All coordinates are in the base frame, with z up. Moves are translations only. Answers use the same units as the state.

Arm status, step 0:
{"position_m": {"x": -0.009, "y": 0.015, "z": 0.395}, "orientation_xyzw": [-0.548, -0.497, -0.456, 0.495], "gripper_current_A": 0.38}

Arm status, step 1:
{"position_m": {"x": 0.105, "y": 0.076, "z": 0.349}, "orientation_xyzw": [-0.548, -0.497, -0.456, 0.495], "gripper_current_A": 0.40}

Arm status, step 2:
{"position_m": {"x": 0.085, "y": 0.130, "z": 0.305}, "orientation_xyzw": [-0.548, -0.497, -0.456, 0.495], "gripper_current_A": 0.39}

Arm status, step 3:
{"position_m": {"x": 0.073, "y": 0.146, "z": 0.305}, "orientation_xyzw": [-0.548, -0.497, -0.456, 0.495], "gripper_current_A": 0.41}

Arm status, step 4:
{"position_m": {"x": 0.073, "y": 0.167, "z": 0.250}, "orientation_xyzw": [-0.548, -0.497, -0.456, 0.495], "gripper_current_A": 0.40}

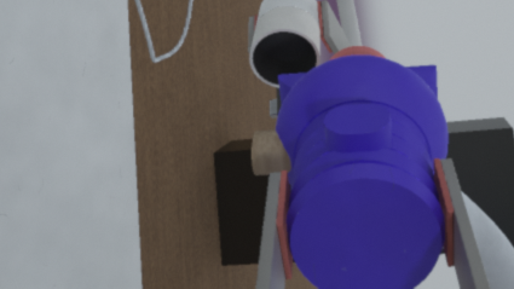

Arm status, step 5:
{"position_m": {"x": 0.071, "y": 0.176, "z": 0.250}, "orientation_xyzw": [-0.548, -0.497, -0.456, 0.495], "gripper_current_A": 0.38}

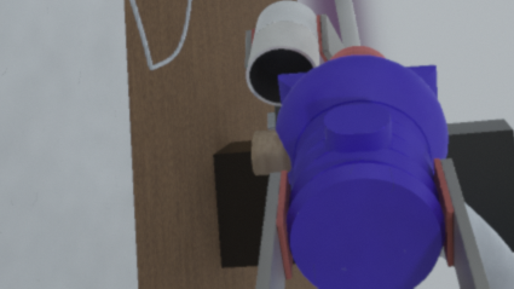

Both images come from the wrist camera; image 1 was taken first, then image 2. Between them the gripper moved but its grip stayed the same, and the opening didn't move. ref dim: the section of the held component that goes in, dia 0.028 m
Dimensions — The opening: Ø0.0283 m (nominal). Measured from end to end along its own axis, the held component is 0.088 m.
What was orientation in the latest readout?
[-0.548, -0.497, -0.456, 0.495]
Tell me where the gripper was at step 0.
{"x": -0.009, "y": 0.015, "z": 0.395}
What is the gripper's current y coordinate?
0.176
